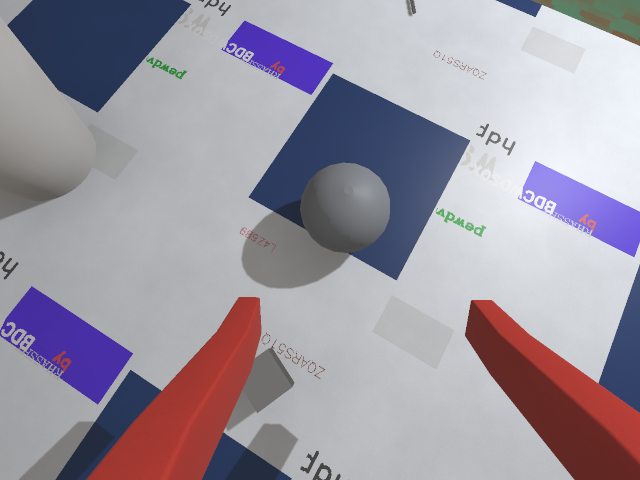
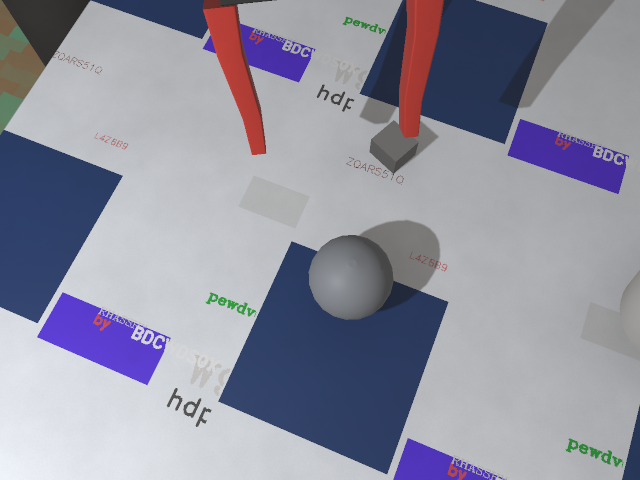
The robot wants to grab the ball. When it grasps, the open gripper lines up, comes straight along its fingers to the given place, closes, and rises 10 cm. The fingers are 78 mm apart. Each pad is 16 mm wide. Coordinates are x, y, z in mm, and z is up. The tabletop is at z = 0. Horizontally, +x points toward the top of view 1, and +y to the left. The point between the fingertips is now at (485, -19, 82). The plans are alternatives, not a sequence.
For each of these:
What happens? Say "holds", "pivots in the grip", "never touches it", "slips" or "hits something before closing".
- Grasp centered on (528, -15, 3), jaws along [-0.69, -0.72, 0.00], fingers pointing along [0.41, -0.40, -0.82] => hits something before closing
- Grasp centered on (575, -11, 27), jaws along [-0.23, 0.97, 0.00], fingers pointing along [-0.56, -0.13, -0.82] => slips
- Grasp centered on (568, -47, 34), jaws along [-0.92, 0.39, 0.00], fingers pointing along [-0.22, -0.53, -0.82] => hits something before closing
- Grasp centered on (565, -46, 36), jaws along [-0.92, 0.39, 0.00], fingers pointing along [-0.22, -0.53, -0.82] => hits something before closing
